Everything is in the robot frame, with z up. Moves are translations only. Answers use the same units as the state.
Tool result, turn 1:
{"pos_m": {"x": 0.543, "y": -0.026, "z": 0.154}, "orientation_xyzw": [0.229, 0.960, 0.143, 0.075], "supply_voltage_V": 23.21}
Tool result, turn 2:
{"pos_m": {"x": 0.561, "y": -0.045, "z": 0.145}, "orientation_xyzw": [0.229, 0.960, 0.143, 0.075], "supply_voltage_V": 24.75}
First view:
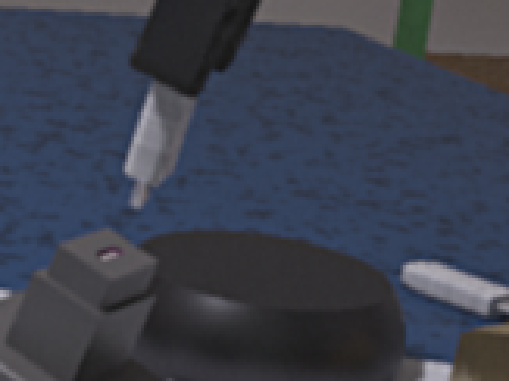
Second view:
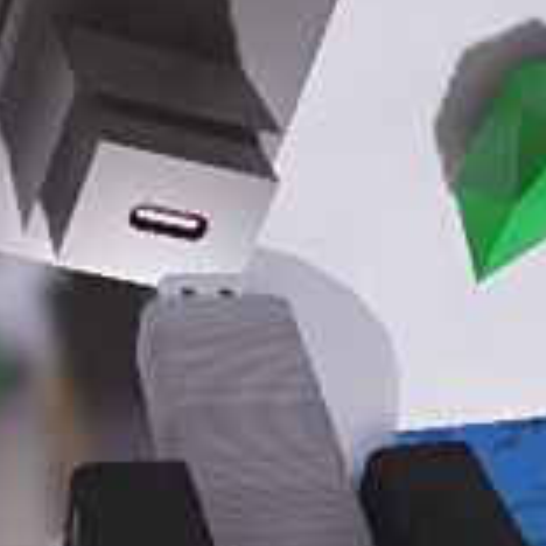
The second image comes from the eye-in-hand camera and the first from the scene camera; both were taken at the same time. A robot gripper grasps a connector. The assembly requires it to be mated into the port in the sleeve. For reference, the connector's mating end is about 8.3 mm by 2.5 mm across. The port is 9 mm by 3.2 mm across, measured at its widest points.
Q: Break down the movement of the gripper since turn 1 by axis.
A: {"x": 0.018, "y": -0.019, "z": -0.009}

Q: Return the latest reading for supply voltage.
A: 24.75 V
